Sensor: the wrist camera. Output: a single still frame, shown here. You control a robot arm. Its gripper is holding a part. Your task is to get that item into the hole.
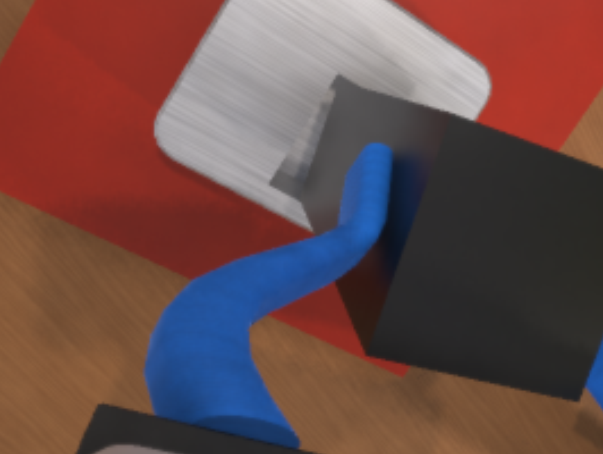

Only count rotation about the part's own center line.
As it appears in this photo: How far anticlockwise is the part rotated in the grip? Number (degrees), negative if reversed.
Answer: 4
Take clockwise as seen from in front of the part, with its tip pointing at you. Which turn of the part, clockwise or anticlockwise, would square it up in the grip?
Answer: Anticlockwise
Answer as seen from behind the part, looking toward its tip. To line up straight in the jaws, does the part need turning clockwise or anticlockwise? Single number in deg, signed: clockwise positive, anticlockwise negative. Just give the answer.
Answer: 4
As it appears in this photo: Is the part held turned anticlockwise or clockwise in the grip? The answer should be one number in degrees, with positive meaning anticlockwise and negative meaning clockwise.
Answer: 4
